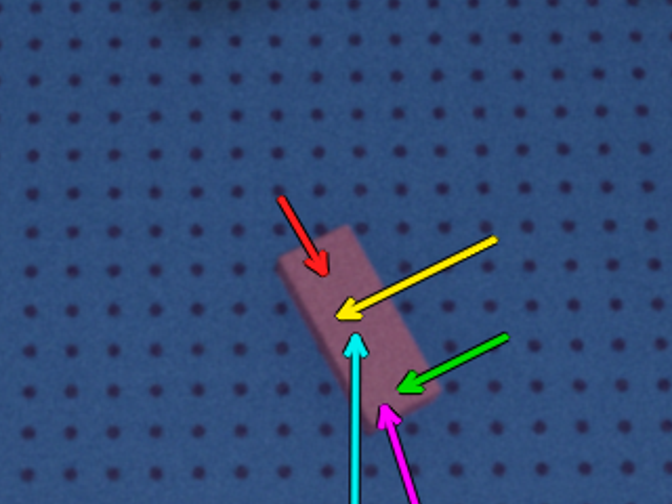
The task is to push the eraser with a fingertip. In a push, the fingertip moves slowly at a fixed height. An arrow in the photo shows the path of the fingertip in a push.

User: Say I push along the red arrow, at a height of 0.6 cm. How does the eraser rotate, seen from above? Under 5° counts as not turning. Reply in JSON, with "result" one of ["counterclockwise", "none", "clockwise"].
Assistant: {"result": "none"}
